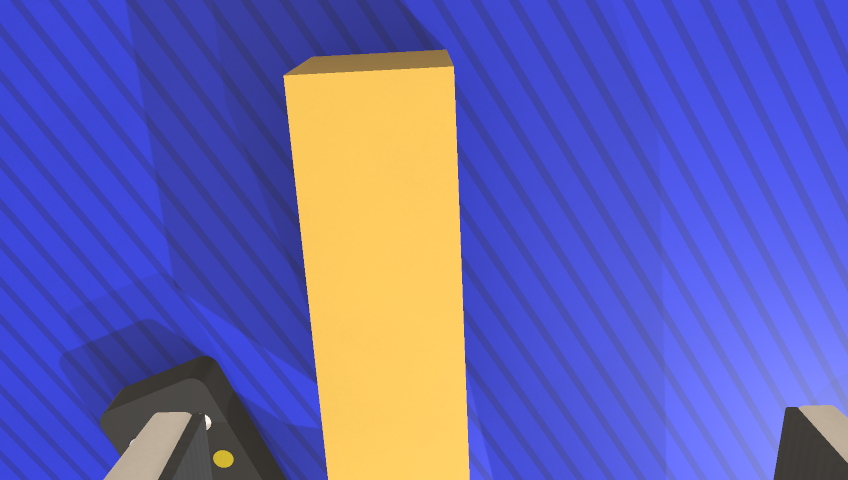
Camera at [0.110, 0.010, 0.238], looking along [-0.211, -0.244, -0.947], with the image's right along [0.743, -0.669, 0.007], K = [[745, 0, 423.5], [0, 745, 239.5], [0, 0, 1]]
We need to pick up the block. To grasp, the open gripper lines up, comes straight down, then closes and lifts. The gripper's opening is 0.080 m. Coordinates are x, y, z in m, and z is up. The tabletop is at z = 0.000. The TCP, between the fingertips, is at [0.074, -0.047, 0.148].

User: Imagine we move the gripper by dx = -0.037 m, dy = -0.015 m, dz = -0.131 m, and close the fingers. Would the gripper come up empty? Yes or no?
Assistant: No

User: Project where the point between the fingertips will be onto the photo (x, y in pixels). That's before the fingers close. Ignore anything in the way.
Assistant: [397, 318]

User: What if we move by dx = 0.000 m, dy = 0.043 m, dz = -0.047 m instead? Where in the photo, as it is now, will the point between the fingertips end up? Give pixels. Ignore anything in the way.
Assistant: [322, 177]

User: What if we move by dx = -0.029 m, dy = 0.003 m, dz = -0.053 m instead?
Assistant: [359, 392]

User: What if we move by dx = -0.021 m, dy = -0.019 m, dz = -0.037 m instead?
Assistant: [459, 478]
